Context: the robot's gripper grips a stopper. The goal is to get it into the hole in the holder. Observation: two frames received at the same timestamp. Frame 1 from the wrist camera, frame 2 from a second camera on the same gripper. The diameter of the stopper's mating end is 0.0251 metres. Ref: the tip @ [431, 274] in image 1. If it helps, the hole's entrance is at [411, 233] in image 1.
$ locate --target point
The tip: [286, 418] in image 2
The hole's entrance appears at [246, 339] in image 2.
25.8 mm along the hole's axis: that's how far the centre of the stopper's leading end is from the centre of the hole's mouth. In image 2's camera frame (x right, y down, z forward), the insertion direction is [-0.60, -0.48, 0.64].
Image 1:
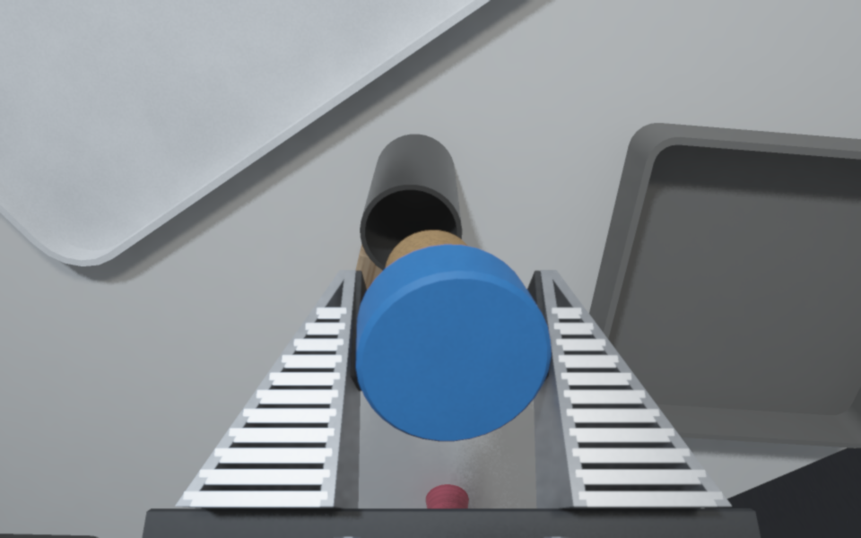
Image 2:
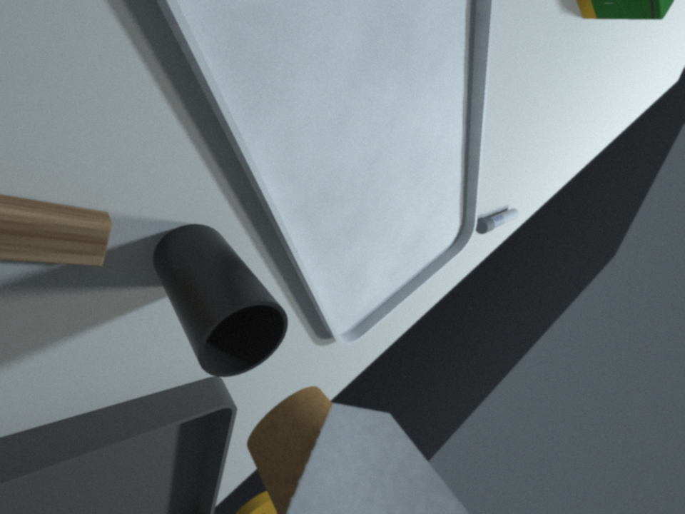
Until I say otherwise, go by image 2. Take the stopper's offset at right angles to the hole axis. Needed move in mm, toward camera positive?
5.2 mm
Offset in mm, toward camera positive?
-5.2 mm
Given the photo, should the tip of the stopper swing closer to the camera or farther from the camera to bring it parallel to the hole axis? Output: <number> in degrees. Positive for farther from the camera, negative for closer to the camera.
7.4
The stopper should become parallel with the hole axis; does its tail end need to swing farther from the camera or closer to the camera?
closer
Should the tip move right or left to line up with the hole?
right
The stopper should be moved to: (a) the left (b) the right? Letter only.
b
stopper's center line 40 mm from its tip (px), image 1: [455, 361]
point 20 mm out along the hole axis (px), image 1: [408, 265]
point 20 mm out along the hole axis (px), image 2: [277, 387]
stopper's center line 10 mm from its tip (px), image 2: [308, 451]
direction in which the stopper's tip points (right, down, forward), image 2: [-0.63, -0.55, 0.54]
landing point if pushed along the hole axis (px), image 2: [246, 353]
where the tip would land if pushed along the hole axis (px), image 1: [431, 232]
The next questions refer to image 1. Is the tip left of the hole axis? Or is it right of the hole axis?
right
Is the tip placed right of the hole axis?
yes
